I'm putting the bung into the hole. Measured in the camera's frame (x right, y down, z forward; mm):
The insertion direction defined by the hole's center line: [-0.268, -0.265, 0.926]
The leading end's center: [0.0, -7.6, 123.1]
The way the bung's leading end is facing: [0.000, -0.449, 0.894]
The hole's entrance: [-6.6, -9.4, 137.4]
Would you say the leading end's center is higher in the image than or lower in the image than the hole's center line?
higher
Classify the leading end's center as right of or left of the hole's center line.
right
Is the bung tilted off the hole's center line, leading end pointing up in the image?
yes
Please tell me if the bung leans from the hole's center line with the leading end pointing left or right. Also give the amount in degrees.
15° right
